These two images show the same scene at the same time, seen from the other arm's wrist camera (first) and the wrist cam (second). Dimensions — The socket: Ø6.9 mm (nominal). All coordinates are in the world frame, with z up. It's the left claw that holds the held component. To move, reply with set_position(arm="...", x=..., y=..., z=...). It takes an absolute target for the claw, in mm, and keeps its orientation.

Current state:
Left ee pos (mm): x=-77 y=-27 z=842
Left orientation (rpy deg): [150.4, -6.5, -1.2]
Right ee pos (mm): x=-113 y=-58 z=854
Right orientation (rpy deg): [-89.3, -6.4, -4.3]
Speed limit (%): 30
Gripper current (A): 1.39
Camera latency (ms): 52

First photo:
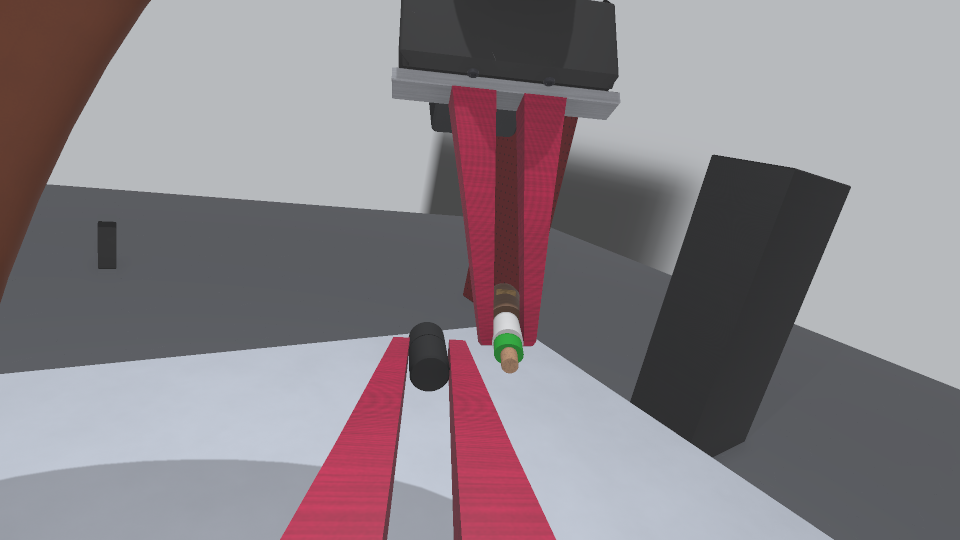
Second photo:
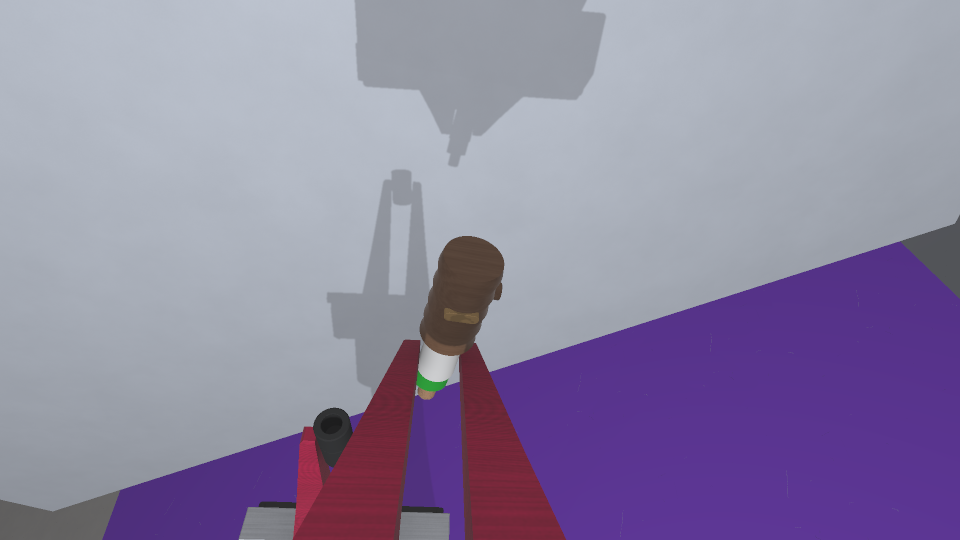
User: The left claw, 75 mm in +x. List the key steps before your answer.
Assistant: Now at x=-77 y=-27 z=842
Move by x=75 y=0 z=0
x: -77 + 75 = -2
y: -27 + 0 = -27
z: 842 + 0 = 842
=> set_position(arm="left", x=-2, y=-27, z=842)
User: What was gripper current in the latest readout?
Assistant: 1.39 A
